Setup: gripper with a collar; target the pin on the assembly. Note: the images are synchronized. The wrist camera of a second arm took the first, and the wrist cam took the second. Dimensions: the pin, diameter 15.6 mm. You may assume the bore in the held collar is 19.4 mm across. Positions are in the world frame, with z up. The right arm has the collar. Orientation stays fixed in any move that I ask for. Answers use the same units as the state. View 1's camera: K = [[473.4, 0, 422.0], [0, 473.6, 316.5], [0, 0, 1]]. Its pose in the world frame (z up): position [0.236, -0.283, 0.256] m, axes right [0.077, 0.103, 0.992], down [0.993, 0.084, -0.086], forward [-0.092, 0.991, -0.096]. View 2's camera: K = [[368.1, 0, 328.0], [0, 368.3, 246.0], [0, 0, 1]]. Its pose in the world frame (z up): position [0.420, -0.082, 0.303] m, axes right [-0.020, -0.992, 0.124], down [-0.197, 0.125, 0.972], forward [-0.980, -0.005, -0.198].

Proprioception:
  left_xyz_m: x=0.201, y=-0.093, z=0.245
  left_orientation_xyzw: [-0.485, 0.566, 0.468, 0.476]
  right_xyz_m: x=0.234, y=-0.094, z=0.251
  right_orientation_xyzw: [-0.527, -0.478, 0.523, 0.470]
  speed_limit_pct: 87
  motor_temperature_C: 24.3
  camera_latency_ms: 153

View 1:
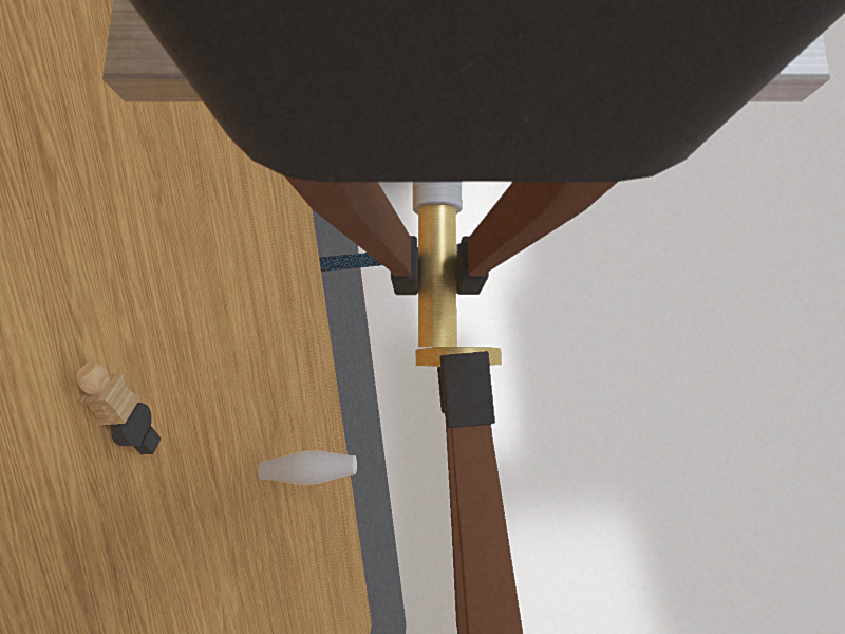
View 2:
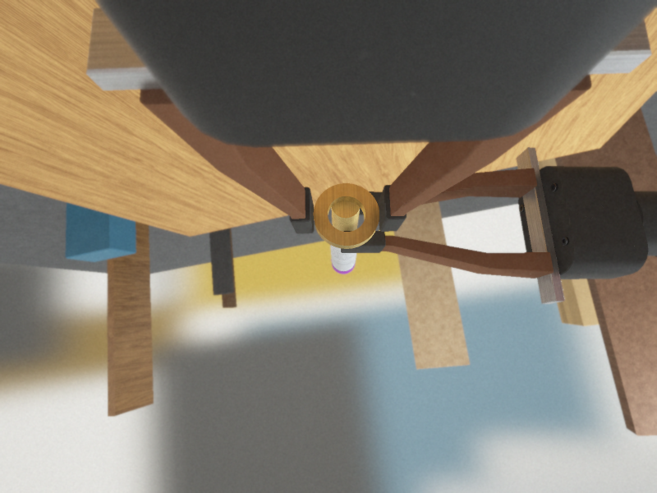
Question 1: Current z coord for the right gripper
0.251 m

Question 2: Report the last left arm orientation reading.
[-0.485, 0.566, 0.468, 0.476]

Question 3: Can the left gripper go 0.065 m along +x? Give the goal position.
x=0.266, y=-0.093, z=0.245
